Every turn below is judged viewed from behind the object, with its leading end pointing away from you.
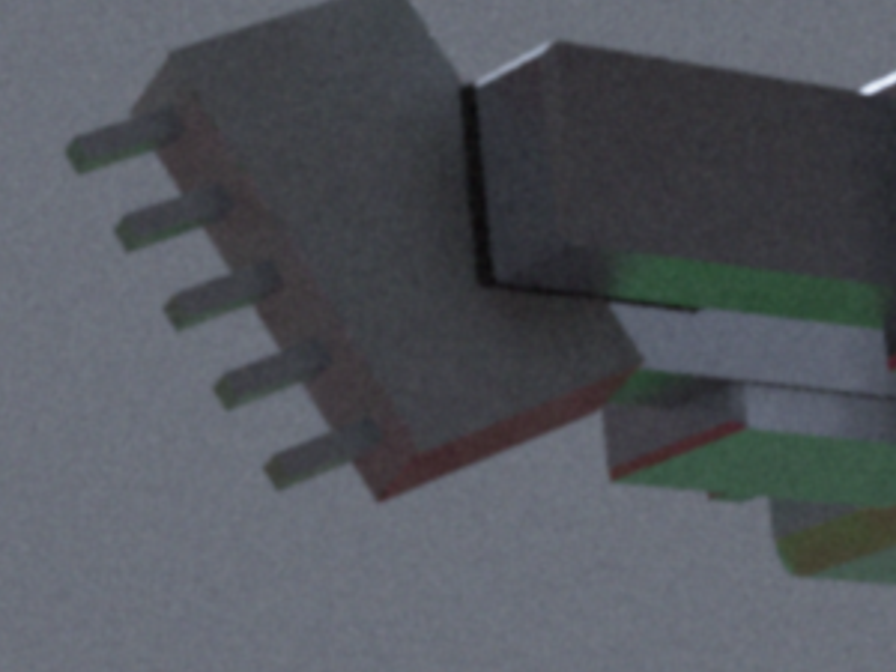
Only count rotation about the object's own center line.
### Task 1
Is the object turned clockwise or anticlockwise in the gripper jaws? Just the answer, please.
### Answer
clockwise
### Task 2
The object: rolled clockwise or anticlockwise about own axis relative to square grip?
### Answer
clockwise
